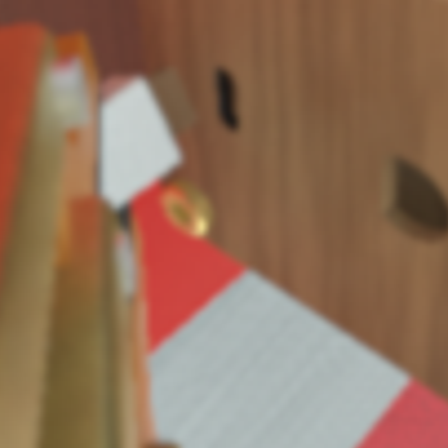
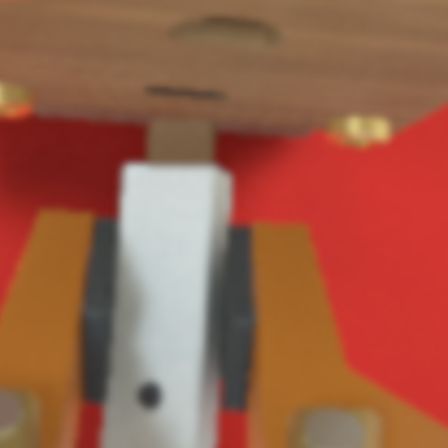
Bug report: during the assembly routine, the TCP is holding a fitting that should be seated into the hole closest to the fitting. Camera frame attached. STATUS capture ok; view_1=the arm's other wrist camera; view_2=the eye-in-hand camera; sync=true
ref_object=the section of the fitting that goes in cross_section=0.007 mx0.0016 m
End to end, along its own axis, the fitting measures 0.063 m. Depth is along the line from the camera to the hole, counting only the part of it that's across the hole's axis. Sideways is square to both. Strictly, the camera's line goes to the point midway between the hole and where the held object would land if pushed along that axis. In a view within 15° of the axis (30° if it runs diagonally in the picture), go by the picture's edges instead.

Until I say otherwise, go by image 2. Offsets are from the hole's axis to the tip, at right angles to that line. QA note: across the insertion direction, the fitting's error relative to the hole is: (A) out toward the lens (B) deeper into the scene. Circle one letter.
B

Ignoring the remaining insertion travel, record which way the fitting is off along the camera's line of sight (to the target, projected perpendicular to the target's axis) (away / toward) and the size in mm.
Away, 4.8 mm
